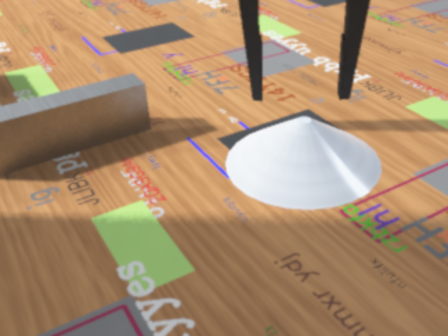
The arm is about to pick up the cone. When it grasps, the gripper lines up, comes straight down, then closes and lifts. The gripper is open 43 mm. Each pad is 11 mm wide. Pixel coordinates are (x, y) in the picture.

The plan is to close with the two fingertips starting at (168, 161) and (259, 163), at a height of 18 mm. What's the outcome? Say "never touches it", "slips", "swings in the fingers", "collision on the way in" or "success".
never touches it
